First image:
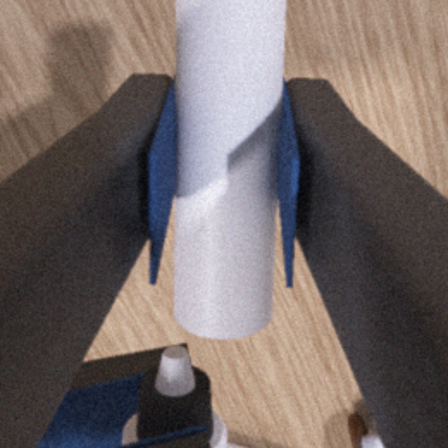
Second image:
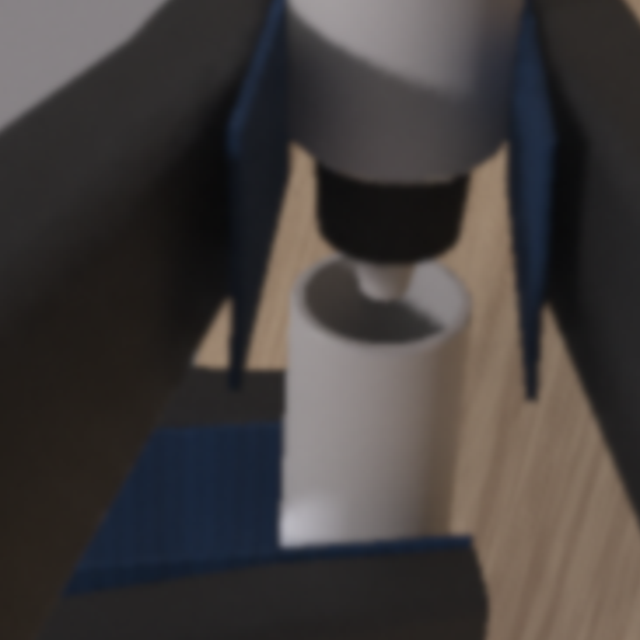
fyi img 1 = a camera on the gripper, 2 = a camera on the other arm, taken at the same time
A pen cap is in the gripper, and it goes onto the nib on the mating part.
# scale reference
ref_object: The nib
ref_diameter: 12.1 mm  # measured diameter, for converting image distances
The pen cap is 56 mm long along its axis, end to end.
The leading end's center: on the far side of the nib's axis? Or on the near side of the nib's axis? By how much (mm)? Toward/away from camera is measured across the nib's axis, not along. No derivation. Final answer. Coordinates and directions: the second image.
far side, 7 mm
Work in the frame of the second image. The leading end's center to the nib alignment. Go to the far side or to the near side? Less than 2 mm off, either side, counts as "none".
near side
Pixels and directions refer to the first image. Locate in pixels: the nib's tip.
(175, 352)
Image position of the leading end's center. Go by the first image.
(223, 313)
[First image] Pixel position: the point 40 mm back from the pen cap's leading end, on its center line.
(229, 55)
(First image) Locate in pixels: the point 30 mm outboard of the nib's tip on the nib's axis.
(176, 167)
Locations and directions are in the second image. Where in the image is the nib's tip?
(384, 285)
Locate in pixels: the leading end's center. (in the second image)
(382, 296)
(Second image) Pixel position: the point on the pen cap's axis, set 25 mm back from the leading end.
(366, 528)
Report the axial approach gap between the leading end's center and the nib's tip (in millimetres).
6 mm
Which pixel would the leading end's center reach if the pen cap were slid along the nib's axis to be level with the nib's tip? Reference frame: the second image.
(387, 233)
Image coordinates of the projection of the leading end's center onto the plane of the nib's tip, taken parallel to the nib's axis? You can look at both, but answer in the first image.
(222, 348)
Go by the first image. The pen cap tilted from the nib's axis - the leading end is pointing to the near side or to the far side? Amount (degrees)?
0°
